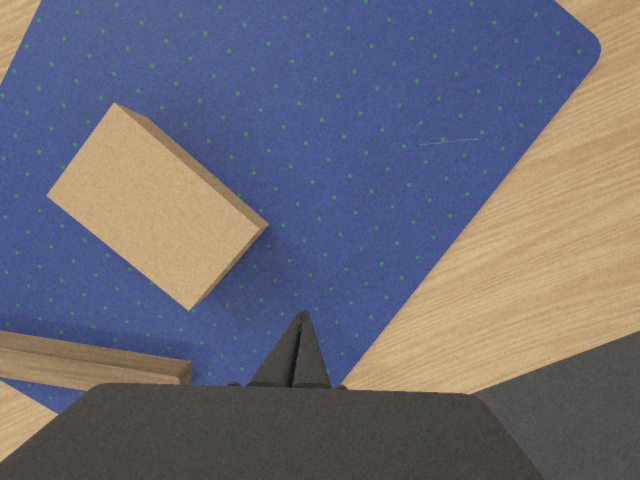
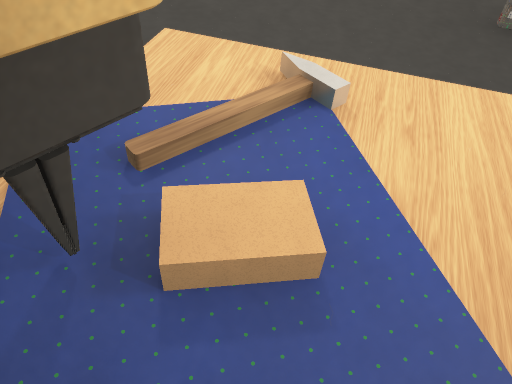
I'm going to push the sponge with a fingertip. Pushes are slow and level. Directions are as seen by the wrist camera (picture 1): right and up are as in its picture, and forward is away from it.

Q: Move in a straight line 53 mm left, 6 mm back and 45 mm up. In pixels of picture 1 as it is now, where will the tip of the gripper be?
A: [212, 246]

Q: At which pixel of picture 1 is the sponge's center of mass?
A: [167, 211]

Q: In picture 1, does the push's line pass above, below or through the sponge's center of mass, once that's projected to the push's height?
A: Through it

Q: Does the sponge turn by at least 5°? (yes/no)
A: no

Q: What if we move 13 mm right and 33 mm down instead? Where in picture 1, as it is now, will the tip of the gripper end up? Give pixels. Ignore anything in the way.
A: [325, 375]
